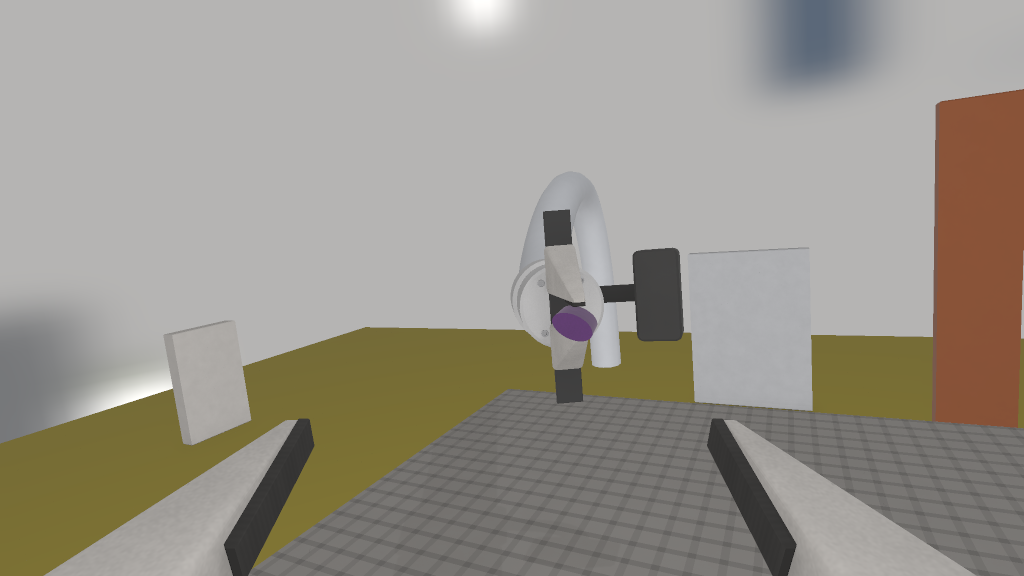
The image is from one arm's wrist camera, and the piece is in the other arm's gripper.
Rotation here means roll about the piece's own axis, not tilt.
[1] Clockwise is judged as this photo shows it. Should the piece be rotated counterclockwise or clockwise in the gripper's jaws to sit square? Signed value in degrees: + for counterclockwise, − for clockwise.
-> +28
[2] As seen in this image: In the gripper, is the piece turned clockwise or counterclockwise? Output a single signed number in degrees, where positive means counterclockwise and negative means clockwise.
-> -28
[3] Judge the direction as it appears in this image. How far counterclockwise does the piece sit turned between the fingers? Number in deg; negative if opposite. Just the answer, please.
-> -28
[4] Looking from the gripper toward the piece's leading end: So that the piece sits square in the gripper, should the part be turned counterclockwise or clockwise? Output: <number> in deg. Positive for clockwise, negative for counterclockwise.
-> +28
